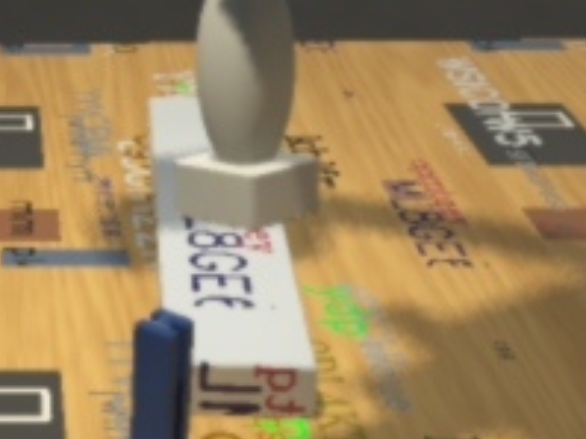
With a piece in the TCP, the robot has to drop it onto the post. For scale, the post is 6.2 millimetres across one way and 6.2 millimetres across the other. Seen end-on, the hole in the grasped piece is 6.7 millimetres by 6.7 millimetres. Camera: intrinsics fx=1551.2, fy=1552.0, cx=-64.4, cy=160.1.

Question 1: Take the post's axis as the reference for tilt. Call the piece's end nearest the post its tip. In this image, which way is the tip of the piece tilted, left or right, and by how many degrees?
Right, 3.8 degrees
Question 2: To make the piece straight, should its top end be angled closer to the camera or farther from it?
It should be angled closer to the camera.
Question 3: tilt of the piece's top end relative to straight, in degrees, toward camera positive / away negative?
-10.5°
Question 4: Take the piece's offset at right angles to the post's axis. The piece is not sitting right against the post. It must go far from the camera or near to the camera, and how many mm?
Near to the camera, by 17.8 mm.
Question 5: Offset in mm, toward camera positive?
-17.8 mm
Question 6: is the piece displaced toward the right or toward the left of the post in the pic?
toward the right
